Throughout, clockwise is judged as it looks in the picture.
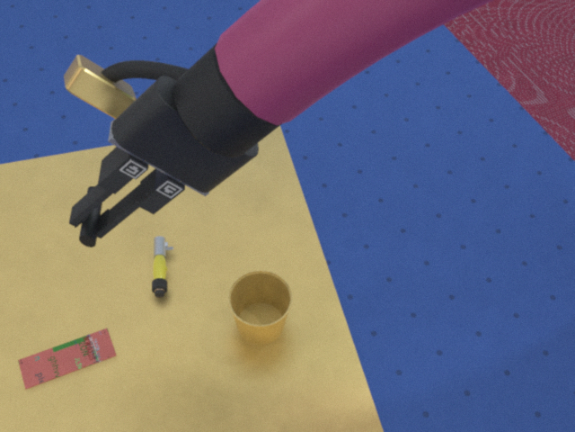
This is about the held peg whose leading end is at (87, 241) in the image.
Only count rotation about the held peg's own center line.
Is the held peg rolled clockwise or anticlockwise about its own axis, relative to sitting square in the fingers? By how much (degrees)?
clockwise, 24°
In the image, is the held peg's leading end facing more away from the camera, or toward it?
toward
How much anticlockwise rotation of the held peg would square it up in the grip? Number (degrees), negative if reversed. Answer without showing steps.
24
